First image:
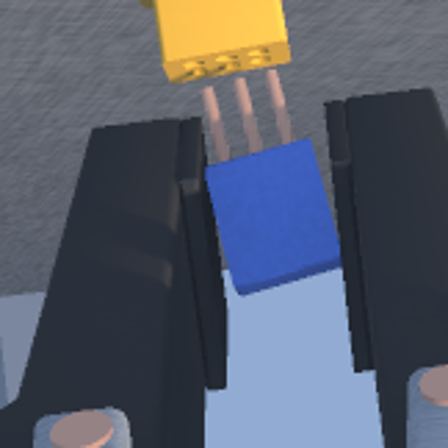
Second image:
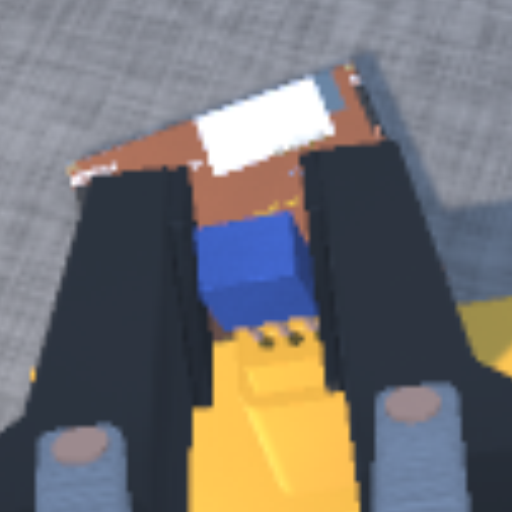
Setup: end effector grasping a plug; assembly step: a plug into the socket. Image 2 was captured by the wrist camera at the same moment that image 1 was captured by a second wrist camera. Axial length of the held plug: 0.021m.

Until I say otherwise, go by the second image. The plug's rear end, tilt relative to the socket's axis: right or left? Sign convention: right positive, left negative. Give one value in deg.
-5
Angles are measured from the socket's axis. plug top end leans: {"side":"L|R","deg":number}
{"side":"L","deg":5}
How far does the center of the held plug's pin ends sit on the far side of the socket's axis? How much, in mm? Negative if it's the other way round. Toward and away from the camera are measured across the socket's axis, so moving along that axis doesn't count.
-0.1
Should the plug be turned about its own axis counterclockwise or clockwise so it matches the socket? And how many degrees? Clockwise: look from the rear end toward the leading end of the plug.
0 deg
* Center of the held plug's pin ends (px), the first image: (239, 83)
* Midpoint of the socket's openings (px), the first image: (227, 62)
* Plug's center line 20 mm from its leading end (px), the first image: (287, 266)
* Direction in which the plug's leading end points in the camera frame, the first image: [-0.28, -0.91, 0.32]
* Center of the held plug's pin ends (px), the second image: (285, 319)
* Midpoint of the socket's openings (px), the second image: (294, 323)
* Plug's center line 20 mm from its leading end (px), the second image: (246, 254)
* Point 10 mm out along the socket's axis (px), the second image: (284, 292)
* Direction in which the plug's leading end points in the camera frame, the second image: [0.18, 0.56, 0.81]
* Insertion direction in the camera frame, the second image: [0.09, 0.57, 0.81]
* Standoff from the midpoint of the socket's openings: 2.6 mm
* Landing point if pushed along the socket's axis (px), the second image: (287, 327)
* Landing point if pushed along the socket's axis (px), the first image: (235, 60)
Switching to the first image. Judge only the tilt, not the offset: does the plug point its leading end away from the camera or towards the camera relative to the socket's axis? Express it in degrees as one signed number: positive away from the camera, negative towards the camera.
0
